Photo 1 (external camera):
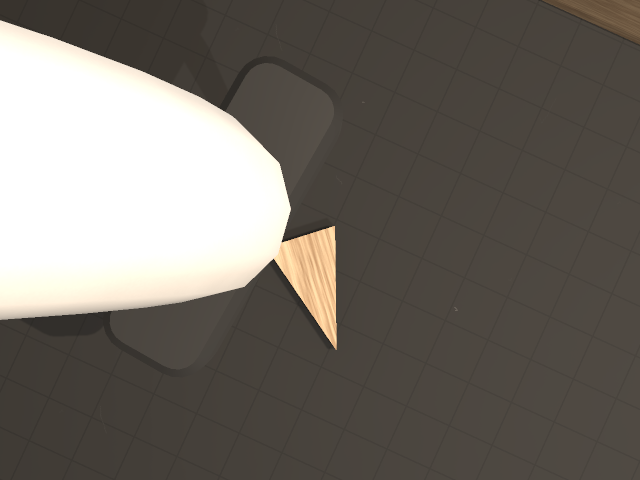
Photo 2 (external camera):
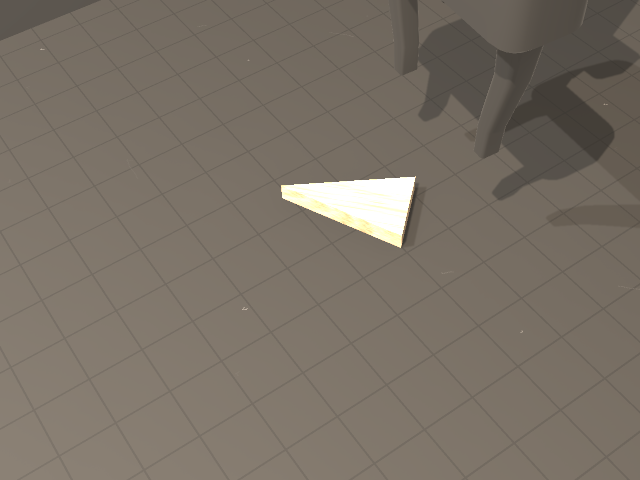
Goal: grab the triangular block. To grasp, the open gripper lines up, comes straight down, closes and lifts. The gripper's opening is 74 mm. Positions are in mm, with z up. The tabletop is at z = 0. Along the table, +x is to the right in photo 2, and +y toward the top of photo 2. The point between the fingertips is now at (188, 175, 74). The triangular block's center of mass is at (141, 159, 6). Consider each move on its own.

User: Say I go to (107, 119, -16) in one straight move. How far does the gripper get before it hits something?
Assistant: About 93 mm

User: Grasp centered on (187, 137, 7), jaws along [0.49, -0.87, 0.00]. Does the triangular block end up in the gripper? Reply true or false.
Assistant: false

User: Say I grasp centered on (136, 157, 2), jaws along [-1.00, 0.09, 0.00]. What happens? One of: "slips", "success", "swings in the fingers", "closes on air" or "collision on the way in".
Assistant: collision on the way in

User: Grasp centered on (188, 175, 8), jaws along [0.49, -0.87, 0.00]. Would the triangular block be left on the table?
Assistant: Yes.

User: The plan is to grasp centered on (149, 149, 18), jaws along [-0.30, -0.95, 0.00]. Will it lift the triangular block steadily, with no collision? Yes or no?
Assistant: No

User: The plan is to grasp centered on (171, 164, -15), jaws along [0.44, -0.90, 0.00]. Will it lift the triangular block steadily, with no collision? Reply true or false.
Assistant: false

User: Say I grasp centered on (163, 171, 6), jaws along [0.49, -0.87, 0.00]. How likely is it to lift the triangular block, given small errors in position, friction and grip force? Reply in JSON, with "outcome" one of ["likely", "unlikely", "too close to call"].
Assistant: {"outcome": "too close to call"}
